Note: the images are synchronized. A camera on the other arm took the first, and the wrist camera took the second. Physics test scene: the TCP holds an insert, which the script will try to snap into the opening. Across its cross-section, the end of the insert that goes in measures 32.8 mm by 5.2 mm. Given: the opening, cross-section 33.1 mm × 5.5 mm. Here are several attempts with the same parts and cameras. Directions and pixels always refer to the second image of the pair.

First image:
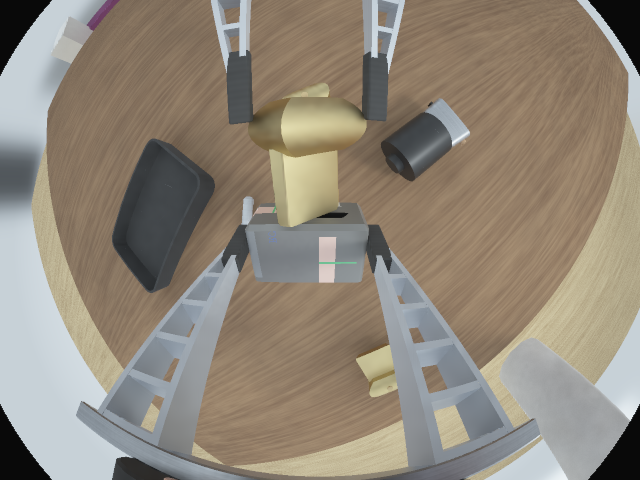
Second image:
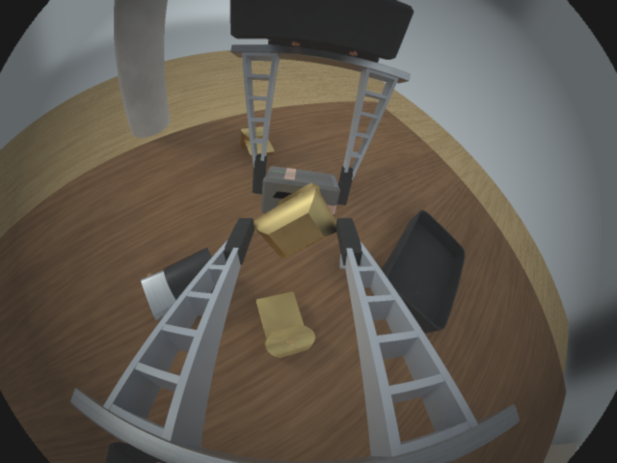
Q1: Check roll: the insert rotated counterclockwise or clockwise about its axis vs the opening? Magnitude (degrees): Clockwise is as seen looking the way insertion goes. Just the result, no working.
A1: counterclockwise, 39°

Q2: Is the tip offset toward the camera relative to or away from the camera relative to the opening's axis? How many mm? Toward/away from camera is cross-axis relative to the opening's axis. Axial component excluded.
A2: toward, 2.2 mm

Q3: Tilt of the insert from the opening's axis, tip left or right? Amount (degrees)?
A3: left, 2°

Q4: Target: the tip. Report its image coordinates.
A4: (296, 194)

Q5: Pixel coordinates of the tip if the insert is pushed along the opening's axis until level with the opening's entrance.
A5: (296, 194)

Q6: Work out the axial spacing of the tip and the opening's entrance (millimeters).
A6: 0.7 mm

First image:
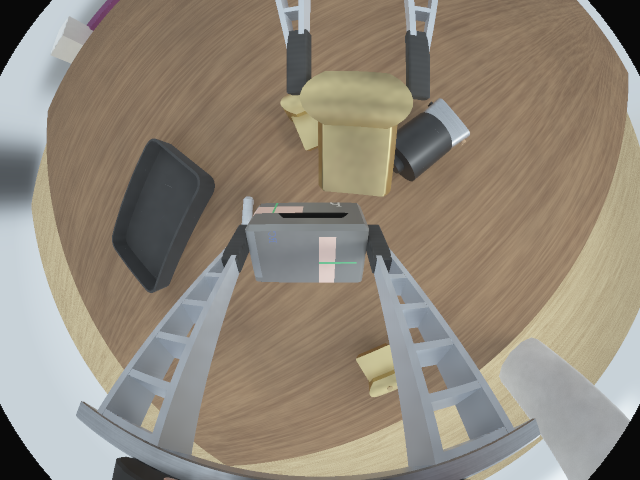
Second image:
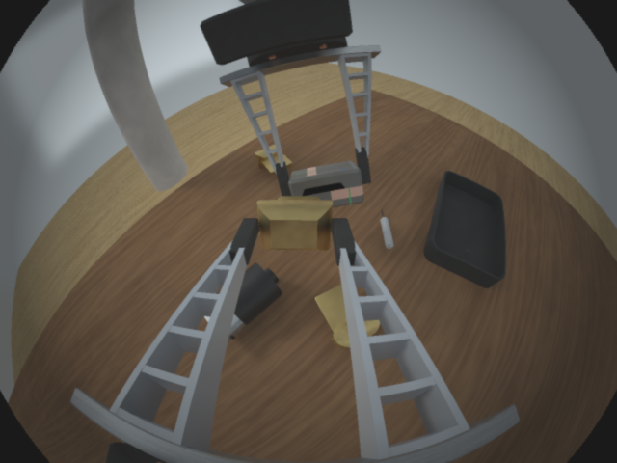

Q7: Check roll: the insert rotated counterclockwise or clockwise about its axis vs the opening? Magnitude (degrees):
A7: clockwise, 12°

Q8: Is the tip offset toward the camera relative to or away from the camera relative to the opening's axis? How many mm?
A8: away, 3.6 mm

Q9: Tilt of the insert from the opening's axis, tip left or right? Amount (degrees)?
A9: 0°

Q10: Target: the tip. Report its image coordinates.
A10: (298, 199)

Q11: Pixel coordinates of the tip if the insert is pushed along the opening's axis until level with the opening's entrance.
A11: (299, 194)

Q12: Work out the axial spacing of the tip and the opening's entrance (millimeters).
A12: 11.5 mm

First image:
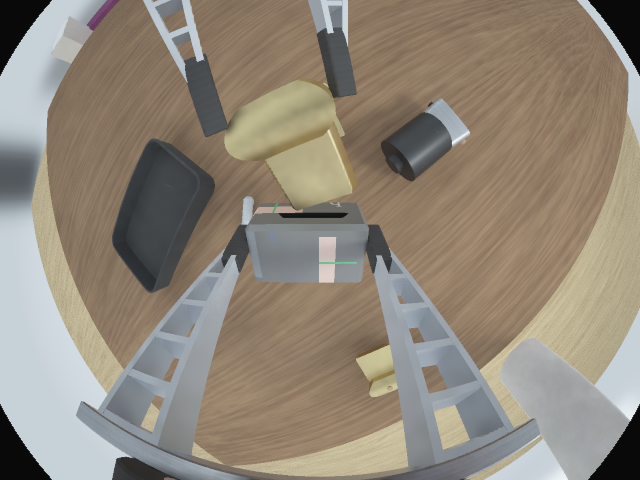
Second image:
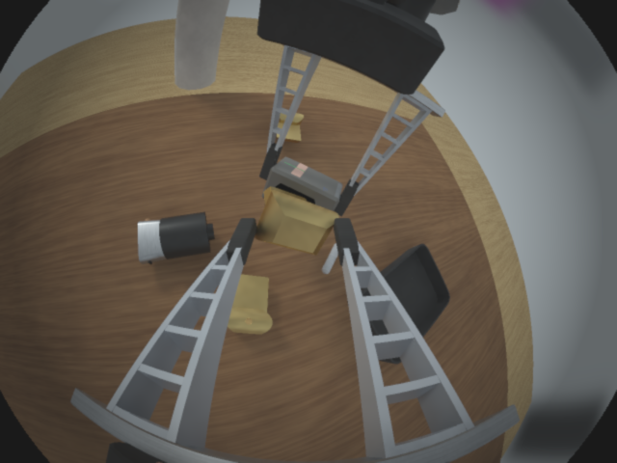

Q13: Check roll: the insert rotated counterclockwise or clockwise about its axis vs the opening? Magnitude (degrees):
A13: clockwise, 3°

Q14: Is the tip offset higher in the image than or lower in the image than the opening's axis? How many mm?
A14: higher, 2.2 mm

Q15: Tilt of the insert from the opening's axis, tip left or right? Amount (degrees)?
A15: left, 25°

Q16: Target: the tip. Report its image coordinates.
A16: (286, 195)

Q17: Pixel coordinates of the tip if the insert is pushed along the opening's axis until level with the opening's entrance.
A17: (290, 190)

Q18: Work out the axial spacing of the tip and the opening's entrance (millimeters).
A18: 8.1 mm
